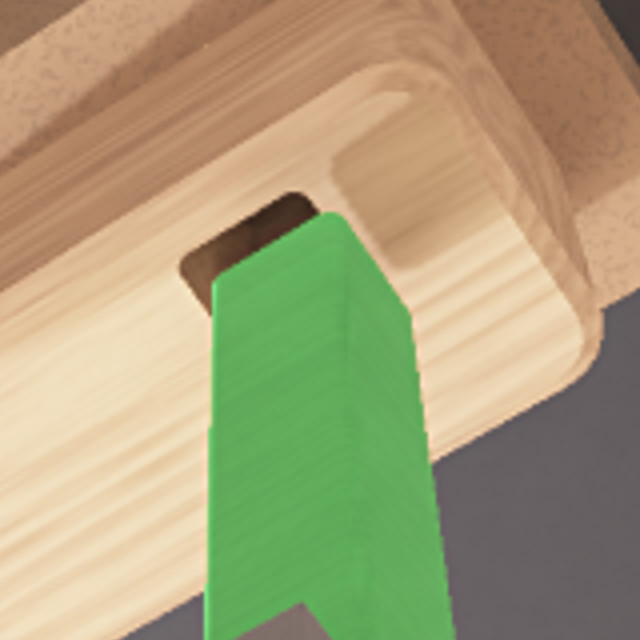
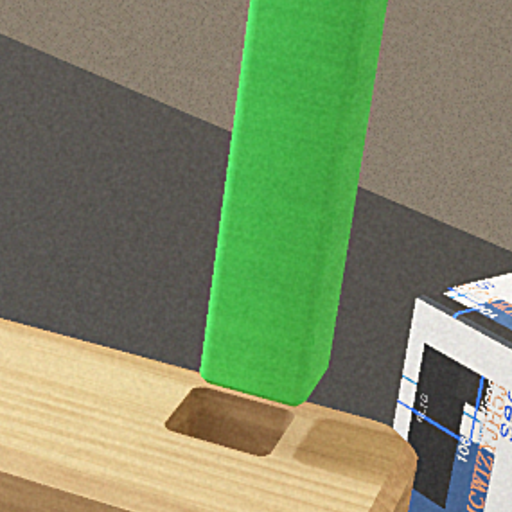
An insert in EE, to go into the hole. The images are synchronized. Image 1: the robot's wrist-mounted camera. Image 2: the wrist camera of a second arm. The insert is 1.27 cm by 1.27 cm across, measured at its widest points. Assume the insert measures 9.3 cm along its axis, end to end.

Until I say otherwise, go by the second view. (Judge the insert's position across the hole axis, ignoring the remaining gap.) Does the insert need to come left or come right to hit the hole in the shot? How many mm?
Left, 3 mm
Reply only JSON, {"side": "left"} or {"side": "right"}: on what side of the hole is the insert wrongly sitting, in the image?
{"side": "right"}
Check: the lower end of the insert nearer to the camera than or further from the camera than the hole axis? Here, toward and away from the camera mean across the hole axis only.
Nearer
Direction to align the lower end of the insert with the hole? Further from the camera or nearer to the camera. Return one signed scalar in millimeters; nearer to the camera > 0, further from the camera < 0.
-1
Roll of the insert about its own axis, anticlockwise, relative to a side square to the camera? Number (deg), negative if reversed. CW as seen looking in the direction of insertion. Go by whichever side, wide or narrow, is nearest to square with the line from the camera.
-12.8
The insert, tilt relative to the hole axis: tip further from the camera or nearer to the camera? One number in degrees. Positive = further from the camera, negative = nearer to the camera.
0.0
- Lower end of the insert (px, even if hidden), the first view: (311, 298)
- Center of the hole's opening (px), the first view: (277, 283)
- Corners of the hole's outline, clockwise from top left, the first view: (170, 263), (300, 184), (383, 302), (255, 378)
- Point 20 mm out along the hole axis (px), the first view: (280, 387)
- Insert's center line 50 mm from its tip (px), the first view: (329, 616)
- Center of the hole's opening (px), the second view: (230, 420)
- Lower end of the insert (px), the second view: (263, 376)
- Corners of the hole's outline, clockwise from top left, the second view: (195, 384), (298, 412), (267, 459), (160, 428)
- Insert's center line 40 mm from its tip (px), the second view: (311, 56)
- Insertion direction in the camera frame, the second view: [-0.06, 0.93, 0.37]
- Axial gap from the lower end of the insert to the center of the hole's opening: 7 mm
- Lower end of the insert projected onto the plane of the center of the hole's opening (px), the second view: (256, 427)
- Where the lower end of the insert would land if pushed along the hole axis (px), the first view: (310, 264)
